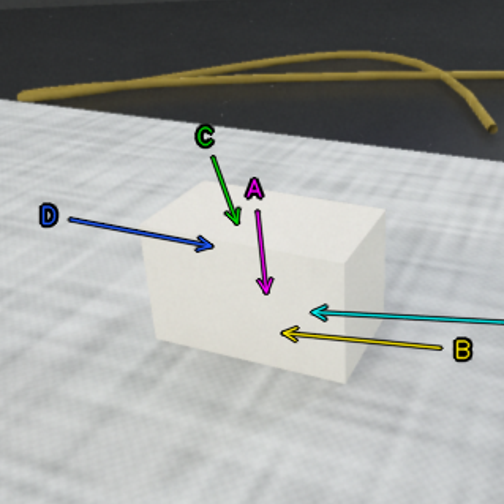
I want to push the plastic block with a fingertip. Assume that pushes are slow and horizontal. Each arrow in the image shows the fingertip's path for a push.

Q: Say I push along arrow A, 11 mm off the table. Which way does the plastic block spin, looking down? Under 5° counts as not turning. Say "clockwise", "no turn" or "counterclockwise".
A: counterclockwise
